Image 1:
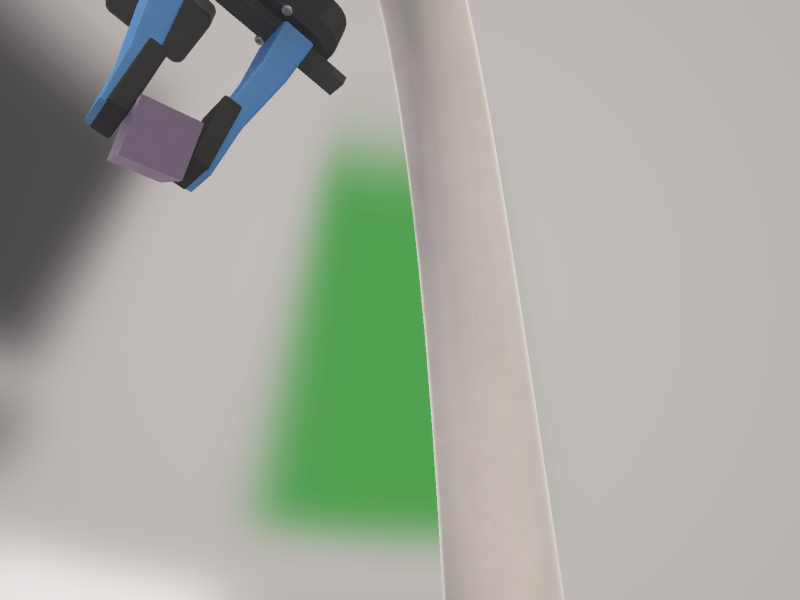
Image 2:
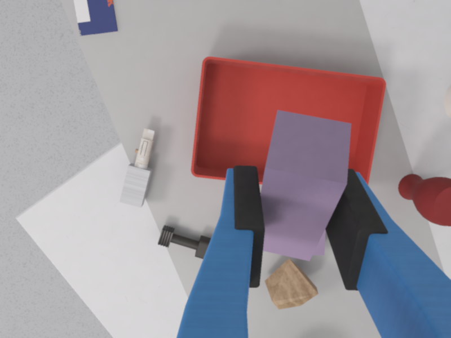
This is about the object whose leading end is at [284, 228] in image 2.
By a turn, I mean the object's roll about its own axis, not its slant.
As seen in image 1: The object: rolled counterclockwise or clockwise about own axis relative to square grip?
Counterclockwise

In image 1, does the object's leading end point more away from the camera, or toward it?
Toward

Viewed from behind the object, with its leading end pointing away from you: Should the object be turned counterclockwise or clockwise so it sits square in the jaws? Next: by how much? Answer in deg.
Counterclockwise, 11.9°
